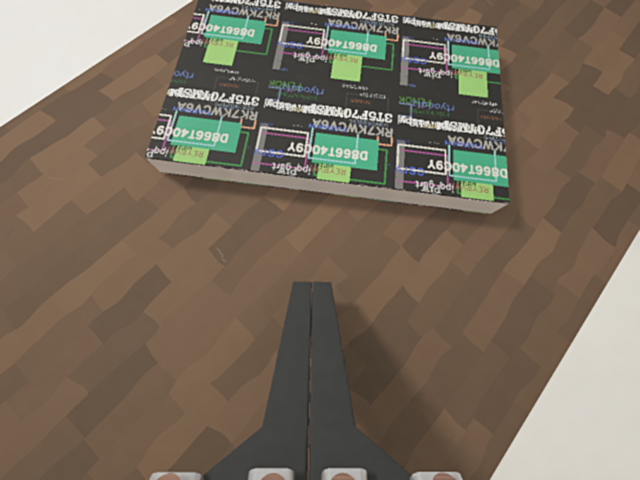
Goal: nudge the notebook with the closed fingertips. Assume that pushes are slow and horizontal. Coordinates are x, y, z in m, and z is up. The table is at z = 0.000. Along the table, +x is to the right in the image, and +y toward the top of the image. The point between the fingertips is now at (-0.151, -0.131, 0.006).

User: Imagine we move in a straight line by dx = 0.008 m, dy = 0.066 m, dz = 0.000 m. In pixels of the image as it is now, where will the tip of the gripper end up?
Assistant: (331, 139)

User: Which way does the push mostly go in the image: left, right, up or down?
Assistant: up

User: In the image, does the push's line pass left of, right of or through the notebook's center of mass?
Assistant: Through it

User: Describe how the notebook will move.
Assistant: It slides along with almost no turn.
